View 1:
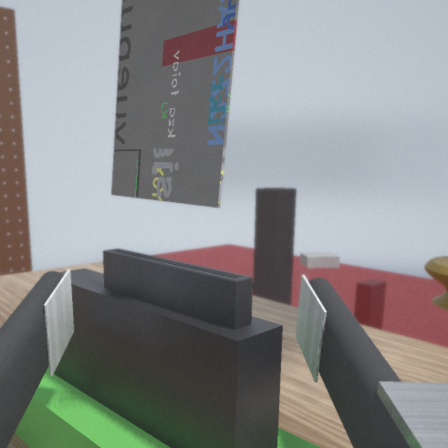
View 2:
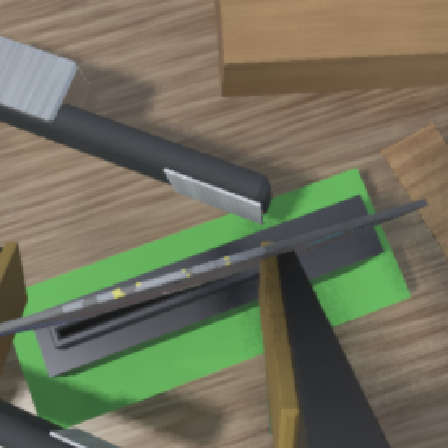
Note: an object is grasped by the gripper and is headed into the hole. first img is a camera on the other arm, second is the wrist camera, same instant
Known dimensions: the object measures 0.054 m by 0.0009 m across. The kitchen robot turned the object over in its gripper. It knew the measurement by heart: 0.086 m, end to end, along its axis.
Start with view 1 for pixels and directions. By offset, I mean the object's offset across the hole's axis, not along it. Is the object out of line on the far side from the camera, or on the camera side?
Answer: On the far side from the camera, 6.3 mm.
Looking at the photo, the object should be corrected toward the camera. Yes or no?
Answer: Yes
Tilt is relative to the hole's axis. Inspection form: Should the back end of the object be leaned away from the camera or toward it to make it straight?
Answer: The back end should be leaned 2.6° toward the camera.
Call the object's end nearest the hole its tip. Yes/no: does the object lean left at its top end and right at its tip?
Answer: no
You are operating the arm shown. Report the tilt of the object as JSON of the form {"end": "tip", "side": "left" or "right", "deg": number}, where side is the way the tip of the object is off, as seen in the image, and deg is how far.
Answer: {"end": "tip", "side": "left", "deg": 4.7}
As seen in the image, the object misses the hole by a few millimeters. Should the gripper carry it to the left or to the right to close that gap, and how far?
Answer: To the right, 2.7 mm
